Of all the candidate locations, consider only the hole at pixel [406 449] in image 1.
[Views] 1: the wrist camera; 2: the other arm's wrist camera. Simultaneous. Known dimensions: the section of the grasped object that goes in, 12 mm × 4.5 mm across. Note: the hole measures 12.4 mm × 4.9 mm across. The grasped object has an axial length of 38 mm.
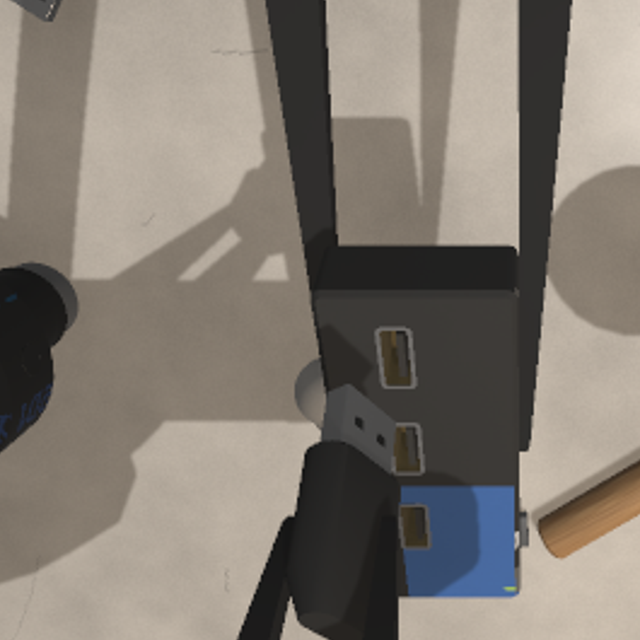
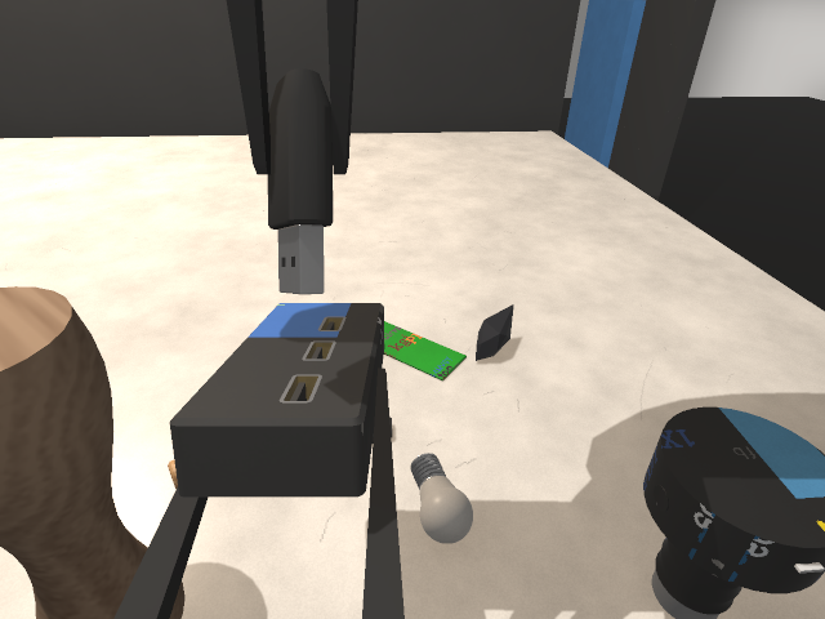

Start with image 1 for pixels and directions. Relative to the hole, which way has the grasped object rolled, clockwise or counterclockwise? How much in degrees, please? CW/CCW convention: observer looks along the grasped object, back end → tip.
counterclockwise, 32°
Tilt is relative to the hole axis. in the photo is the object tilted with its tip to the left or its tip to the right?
left
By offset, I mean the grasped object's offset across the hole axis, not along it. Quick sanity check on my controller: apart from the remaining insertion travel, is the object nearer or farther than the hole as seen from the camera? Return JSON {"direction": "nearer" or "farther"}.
{"direction": "nearer"}
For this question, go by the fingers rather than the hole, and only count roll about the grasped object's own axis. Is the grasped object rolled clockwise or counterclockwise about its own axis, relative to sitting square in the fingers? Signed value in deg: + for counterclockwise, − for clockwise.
32
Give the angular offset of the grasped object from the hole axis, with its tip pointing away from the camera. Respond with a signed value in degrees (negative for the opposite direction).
-11
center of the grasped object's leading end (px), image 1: (362,407)
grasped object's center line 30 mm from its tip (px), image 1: (341,576)
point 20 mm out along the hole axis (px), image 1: (395,525)
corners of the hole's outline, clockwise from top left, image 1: (390,425), (416,425), (420,472), (396,472)
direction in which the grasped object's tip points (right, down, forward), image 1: [-0.01, -0.79, 0.61]
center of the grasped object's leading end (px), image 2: (300,293)
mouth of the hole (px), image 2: (319,350)
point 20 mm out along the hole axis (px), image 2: (316,271)
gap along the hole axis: 22.2 mm
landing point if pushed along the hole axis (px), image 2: (306,404)
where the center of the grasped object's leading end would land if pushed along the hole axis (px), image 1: (378,325)
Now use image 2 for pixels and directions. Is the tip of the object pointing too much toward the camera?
Yes
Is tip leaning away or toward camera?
toward
